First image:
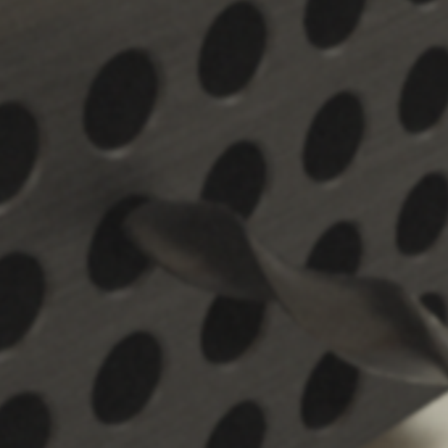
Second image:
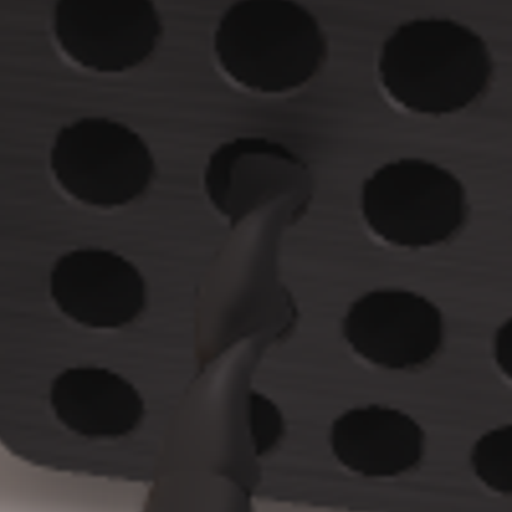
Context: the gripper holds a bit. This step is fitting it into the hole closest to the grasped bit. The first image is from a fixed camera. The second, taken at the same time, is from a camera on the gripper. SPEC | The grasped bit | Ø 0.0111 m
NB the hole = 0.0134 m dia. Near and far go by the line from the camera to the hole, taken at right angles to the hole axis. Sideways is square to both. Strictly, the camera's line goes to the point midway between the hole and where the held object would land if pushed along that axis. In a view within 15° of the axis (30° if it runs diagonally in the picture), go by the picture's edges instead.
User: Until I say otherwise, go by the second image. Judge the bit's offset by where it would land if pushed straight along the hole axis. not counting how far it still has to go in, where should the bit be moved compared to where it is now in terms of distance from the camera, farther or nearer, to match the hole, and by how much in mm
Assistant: farther, 3.9 mm

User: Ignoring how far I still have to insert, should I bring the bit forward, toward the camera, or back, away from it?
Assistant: I should bring it back.

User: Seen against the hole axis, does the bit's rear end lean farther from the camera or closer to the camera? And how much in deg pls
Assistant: 0°
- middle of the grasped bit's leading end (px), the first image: (151, 218)
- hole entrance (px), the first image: (128, 245)
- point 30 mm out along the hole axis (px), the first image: (300, 328)
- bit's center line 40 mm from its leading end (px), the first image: (388, 329)
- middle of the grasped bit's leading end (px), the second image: (275, 173)
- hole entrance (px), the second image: (255, 186)
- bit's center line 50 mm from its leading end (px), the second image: (218, 426)
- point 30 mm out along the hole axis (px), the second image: (221, 325)
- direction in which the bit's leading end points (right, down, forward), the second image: [0.06, -0.64, 0.77]
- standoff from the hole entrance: 1.8 mm
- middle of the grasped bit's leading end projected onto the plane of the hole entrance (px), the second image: (277, 166)
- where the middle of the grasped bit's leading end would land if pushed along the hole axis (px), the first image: (141, 214)
